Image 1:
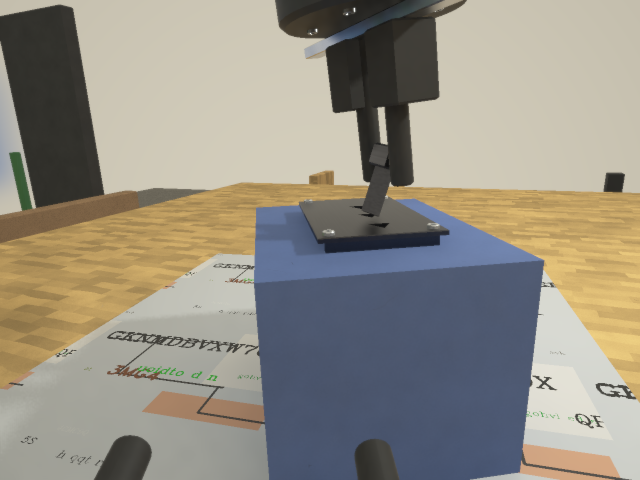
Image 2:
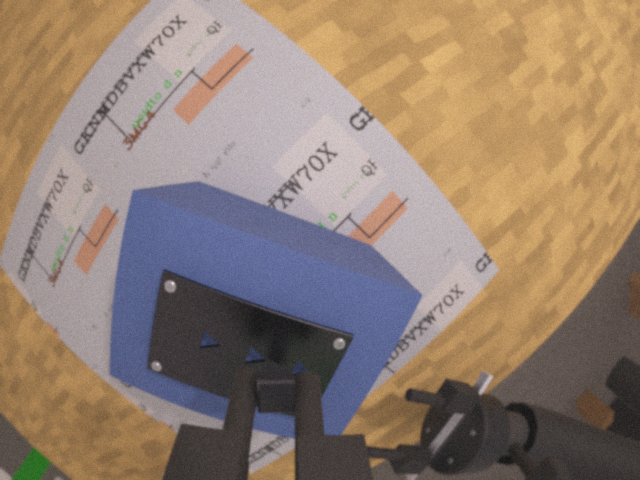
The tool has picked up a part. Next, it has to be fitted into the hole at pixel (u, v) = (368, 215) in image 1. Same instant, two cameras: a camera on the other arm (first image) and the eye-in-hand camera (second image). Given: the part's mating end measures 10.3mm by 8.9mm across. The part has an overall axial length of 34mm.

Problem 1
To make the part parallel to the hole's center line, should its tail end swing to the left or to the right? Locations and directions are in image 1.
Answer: left
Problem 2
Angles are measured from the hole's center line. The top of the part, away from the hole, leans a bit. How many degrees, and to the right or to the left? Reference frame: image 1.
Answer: 17° to the right
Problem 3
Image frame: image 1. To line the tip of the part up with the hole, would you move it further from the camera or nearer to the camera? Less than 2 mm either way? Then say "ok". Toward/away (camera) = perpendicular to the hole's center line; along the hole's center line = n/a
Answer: further
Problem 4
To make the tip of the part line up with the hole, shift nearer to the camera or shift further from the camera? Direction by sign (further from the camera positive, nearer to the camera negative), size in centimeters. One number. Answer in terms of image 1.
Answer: 1.0
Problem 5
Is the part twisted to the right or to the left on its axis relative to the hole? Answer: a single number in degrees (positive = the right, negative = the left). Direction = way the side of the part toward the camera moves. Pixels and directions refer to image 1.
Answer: 18
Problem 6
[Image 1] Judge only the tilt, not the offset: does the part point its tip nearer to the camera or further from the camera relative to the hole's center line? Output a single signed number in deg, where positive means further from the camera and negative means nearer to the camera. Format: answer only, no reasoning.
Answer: -6
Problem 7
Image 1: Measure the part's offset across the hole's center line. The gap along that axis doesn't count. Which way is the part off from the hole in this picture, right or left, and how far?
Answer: Right, 2 mm
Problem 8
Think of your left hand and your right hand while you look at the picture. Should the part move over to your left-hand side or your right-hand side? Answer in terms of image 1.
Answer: It should move over to the left-hand side.
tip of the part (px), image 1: [372, 214]
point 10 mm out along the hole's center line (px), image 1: [368, 196]
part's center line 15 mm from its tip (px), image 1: [381, 185]
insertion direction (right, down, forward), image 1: [0.03, 0.96, 0.27]
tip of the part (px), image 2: [273, 367]
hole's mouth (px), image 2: [254, 357]
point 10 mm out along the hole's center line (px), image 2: [251, 370]
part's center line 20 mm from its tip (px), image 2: [274, 383]
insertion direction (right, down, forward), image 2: [-0.09, -0.22, 0.97]
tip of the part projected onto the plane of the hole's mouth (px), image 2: [273, 364]
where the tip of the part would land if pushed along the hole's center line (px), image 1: [372, 219]
